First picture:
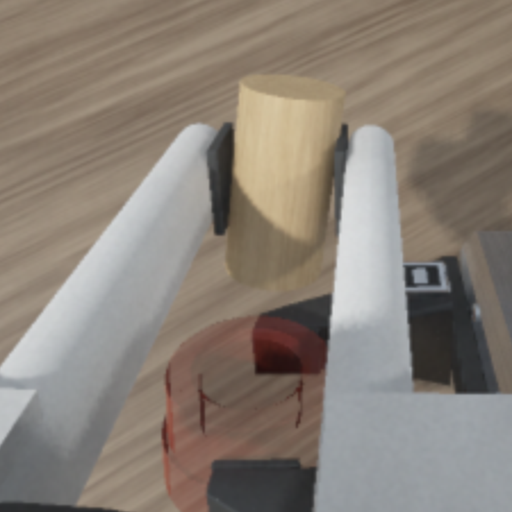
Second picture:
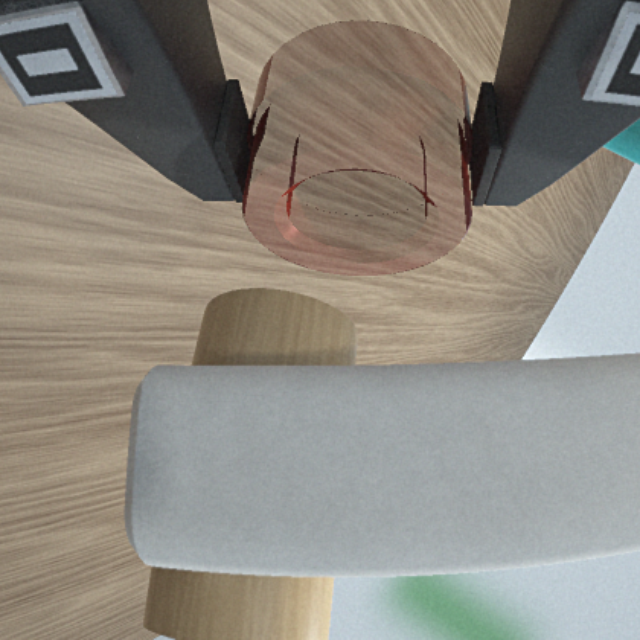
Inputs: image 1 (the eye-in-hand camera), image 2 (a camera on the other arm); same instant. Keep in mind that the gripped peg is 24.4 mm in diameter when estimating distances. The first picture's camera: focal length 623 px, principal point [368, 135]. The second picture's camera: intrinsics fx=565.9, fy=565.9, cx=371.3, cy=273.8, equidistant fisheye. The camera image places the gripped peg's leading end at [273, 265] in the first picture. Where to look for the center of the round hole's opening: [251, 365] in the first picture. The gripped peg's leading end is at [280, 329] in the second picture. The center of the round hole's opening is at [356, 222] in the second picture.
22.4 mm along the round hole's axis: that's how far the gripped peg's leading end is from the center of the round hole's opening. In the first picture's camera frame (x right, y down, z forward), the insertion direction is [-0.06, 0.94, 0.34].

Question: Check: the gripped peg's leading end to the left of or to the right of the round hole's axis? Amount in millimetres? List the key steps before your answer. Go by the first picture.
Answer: Leading end at [273, 265], round hole at [251, 365]
Gap along the axis ≈ 22.4 mm
Pushed straight in, it lands at [272, 338]
Its miss has a component of 20.6 px to the right
Scale that way ≈ 3.93 px/mm
Offset = 20.6 / 3.93 = 5.2 mm
Answer: Right, 5.2 mm
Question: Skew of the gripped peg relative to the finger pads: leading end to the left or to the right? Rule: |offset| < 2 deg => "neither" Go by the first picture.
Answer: Left
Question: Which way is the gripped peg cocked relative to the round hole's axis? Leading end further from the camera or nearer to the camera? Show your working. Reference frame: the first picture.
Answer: Leading end at [273, 265]
30 mm back along its center line: [285, 155]
If it were straight, that would be at [275, 156]
The difference has a component of 2.0 px further from the camera
At about 1.56 px/mm, that's 2.0 / 1.56 = 1.3 mm
Its tail end leans asin(1.3 / 30) = 2° that way, so its leading end points nearer to the camera
Answer: Nearer
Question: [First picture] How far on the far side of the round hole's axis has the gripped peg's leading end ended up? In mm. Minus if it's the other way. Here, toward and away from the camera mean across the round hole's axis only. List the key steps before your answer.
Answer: The first picture: leading end at [273, 265], round hole at [251, 365]
The second picture: leading end at [280, 329], round hole at [356, 222]
Let g be the gap along the axis, d the offset away from the first picture's camera, and s the offset to the right in the first picture
s ≈ 5.2 mm
In the first picture it looks 23.7 mm out along the axis: 0.76 g + 0.64 d - 0.01 s = 23.7
In the second picture it looks -11.2 mm across the axis (right is positive): -0.98 d - 0.21 s = -11.2
Solving: g = 22.6 mm, d = 10.3 mm
Answer: 10.3
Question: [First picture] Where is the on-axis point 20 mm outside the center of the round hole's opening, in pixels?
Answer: [251, 297]
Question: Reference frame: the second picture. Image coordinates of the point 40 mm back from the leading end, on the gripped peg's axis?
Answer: [240, 591]
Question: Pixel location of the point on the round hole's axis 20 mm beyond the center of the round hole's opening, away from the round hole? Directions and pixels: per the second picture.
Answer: [352, 325]
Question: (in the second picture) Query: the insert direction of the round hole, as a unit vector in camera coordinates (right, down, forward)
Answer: [0.02, -0.88, 0.48]
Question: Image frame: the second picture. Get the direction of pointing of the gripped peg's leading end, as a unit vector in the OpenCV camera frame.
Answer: [0.08, -0.84, 0.54]
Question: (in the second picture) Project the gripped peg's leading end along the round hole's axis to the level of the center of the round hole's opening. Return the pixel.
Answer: [293, 210]
